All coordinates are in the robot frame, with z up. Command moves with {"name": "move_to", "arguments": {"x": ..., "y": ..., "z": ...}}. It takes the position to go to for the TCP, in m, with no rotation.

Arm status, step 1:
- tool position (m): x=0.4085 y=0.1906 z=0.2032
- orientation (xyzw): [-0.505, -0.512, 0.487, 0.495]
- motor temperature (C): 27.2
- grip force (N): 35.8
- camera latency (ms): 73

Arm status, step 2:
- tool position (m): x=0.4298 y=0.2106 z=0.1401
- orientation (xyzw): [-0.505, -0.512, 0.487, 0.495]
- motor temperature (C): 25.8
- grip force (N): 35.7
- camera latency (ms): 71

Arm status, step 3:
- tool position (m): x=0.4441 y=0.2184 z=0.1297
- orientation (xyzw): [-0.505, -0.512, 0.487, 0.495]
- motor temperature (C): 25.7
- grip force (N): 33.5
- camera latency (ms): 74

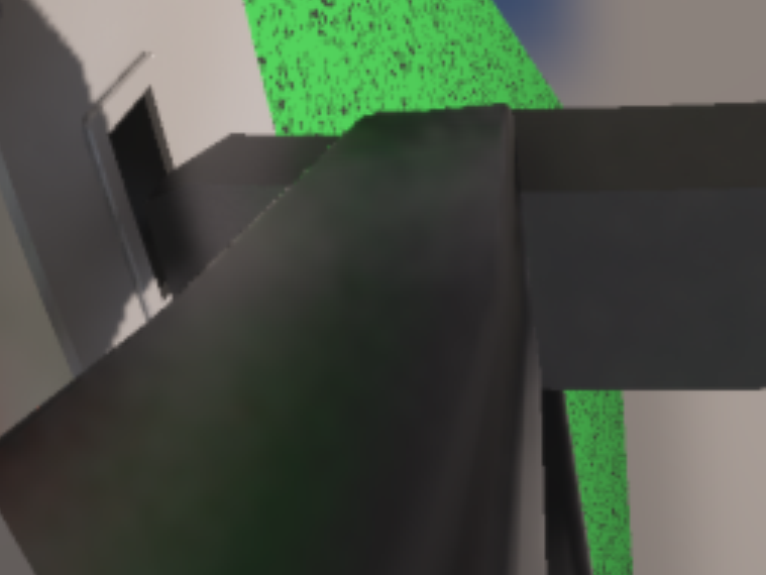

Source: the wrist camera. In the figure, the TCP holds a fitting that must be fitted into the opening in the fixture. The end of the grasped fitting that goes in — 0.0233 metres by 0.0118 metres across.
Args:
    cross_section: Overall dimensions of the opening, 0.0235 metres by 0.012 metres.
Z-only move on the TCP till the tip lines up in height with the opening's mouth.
{"name": "move_to", "arguments": {"x": 0.4441, "y": 0.2184, "z": 0.1236}}
